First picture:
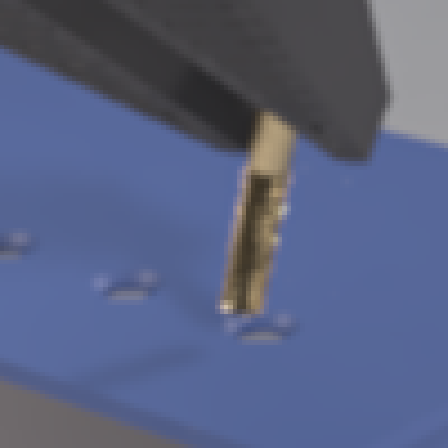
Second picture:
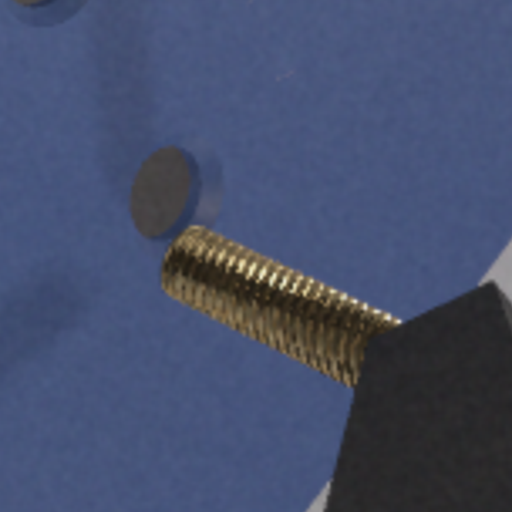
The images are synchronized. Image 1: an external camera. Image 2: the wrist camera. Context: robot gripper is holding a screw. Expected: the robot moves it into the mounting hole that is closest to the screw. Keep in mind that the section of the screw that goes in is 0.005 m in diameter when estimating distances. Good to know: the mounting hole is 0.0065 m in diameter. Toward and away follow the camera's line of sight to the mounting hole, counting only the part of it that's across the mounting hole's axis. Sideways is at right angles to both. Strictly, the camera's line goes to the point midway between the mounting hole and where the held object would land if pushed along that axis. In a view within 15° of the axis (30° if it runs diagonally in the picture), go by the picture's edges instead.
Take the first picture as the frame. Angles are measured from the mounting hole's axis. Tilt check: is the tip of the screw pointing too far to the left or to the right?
left
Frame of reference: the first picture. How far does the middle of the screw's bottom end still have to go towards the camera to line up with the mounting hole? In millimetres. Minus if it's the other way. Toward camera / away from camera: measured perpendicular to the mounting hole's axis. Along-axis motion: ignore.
-3.5
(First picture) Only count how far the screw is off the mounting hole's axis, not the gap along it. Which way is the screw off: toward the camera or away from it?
Toward the camera, 3.5 mm.
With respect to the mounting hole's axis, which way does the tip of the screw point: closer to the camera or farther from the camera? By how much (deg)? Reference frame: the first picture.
7.6 deg farther
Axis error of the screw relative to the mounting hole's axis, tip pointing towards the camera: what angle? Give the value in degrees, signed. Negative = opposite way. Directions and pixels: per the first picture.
-7.6
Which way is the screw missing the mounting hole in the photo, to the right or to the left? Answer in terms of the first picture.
It's missing it to the left.
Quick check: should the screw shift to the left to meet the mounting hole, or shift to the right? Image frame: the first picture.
It should shift to the right.
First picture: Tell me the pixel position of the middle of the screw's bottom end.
[241, 305]
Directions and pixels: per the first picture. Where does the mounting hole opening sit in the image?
[261, 326]
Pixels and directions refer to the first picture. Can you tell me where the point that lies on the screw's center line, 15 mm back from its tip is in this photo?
[265, 184]
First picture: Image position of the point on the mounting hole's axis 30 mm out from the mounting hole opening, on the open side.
[259, 67]
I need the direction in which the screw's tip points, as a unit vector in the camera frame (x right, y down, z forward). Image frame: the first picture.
[-0.20, 0.94, 0.29]
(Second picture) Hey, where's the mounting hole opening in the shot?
[177, 196]
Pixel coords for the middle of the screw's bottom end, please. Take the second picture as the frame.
[182, 260]
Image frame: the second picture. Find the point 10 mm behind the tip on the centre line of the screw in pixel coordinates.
[306, 320]
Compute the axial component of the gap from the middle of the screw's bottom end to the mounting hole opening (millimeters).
3.9
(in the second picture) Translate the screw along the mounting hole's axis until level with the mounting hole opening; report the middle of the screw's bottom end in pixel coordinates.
[143, 246]
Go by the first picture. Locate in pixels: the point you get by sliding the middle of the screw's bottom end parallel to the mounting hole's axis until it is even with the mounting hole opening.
[241, 338]
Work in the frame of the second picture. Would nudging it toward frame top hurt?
No
